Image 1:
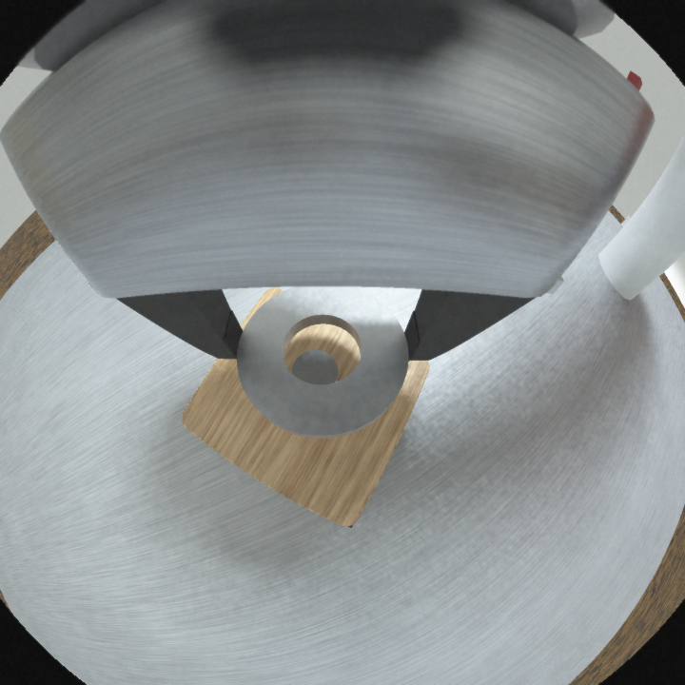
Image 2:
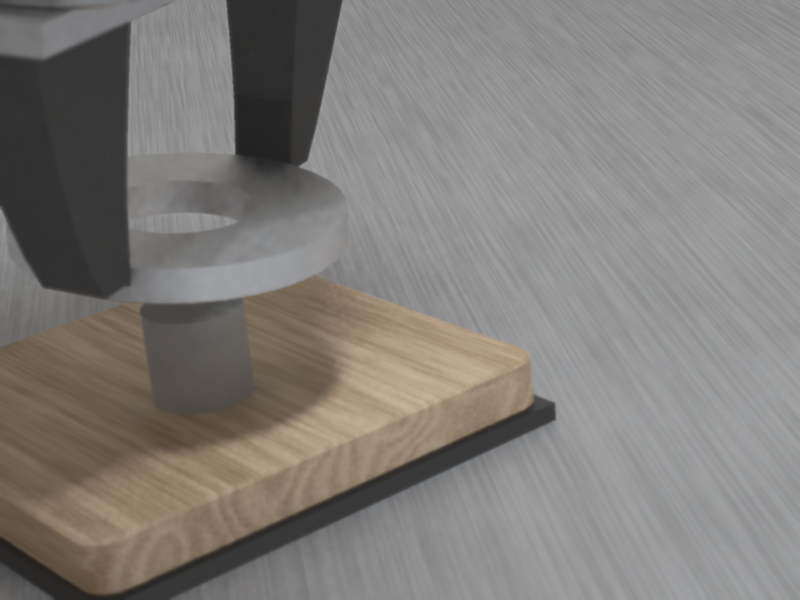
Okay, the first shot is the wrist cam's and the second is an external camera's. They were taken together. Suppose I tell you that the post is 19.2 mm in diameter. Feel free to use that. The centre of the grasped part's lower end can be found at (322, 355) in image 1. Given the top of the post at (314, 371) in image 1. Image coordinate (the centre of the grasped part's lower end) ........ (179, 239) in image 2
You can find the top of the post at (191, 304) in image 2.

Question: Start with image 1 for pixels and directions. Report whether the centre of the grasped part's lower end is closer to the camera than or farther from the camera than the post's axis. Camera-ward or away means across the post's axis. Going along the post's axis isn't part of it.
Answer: Farther

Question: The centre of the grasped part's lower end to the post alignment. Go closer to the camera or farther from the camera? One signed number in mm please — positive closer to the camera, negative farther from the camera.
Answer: 0.9

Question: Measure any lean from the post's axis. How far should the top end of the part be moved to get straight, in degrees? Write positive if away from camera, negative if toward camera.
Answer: -6°

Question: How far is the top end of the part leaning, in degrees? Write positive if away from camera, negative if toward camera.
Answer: +6°

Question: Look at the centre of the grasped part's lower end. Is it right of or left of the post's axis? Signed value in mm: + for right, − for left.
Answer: 3.8

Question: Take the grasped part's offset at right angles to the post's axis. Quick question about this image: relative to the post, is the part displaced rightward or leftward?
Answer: It's displaced rightward.
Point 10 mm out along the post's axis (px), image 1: (313, 363)
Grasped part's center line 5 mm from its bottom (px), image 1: (321, 349)
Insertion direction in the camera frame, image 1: [-0.04, 0.40, 0.92]
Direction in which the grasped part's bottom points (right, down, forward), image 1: [-0.02, 0.50, 0.87]
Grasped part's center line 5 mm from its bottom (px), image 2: (178, 212)
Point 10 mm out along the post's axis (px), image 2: (184, 253)
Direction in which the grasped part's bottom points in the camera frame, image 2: [-0.01, 0.92, 0.39]
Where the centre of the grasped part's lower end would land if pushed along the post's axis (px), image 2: (189, 312)
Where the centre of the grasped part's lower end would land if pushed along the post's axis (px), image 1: (323, 367)

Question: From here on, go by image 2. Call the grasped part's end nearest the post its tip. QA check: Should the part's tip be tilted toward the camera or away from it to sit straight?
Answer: The tip should be tilted 3° toward the camera.

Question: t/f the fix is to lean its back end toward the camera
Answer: false
